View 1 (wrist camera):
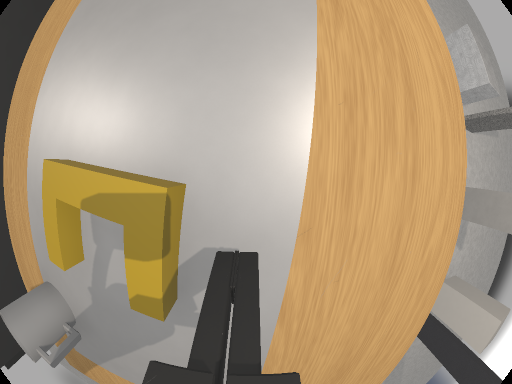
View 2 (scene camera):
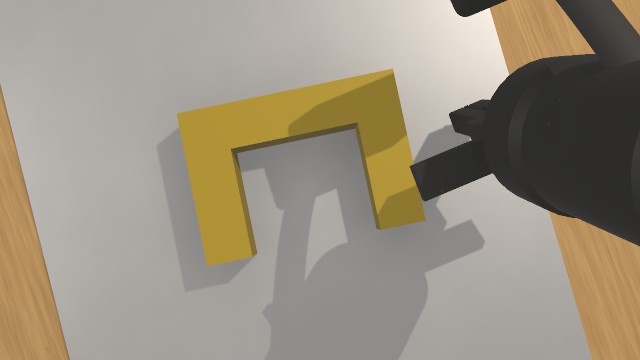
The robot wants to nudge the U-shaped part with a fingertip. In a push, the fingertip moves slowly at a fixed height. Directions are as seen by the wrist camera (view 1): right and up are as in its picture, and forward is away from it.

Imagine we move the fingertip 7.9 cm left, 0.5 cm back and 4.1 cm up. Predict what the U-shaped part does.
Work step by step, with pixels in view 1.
The push goes from (237, 259) to (117, 190).
In view 1, it goes mostly left.
The center of mass is at (96, 218).
The push's line passes above the center of mass.
Pushing left, above the center of mass, turns it counterclockwise.
Answer: It slides, and turns counterclockwise by about 15° (seen from above).
